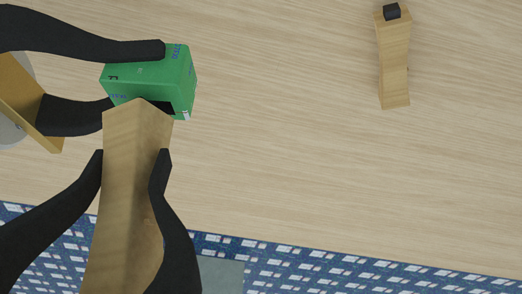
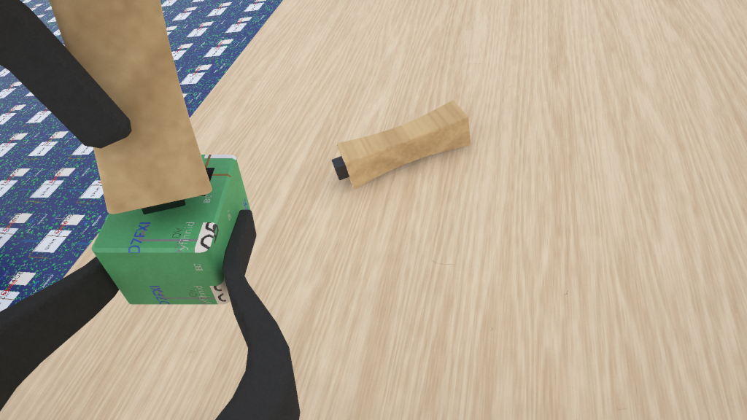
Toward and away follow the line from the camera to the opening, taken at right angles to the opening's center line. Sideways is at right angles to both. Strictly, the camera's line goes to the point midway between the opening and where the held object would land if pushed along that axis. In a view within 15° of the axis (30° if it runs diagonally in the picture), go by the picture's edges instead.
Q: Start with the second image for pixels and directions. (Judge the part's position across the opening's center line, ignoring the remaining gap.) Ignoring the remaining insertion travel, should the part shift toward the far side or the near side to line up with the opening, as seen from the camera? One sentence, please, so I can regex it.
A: It should shift toward the far side.

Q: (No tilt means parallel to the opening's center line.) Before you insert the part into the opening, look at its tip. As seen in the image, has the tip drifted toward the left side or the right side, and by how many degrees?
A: The left side, 7.1 degrees

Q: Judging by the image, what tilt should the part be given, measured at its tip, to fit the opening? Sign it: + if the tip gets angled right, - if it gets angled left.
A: 7.1°

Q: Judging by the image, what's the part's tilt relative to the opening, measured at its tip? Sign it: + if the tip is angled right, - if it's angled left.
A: -7.1°

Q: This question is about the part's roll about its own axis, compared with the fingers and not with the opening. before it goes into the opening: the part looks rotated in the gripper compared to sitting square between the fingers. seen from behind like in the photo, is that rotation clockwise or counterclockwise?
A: counterclockwise

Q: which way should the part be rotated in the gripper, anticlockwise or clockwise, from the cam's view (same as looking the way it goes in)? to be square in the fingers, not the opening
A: clockwise

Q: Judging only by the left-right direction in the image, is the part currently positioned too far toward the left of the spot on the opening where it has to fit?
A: Yes

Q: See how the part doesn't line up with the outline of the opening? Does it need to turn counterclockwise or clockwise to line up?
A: clockwise

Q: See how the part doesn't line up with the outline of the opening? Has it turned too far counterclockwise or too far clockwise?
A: counterclockwise

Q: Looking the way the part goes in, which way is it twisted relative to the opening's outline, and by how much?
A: Counterclockwise, 25.9°

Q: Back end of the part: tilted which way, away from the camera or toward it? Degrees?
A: Away from the camera, 6.6°
